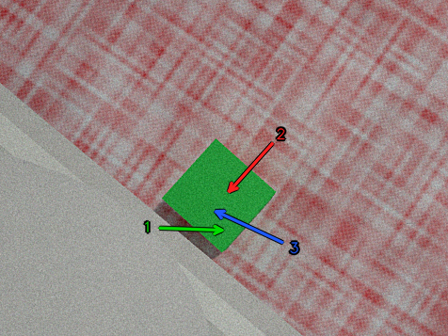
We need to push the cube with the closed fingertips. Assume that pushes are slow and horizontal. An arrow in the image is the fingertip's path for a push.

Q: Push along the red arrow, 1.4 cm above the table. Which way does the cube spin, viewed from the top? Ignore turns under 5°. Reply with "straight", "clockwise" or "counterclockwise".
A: straight
